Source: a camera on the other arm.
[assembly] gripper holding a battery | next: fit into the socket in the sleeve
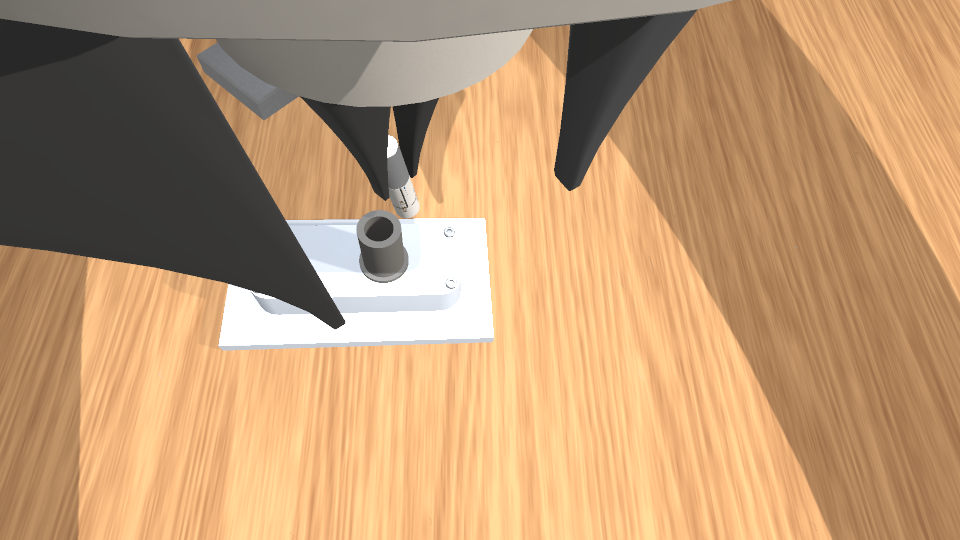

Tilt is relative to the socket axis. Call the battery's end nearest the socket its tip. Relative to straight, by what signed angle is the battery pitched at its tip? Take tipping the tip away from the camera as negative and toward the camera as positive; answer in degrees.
-3°

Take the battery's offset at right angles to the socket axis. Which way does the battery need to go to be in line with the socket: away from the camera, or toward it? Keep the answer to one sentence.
It needs to go toward the camera.
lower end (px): (407, 207)
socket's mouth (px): (378, 228)
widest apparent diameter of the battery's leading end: 24 px
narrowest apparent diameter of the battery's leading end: 20 px
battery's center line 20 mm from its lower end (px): (397, 182)
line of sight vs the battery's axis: 32°
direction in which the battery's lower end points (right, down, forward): [0.08, 0.39, 0.92]
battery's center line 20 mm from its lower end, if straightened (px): (405, 179)
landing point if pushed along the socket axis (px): (408, 218)
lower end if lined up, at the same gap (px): (377, 217)
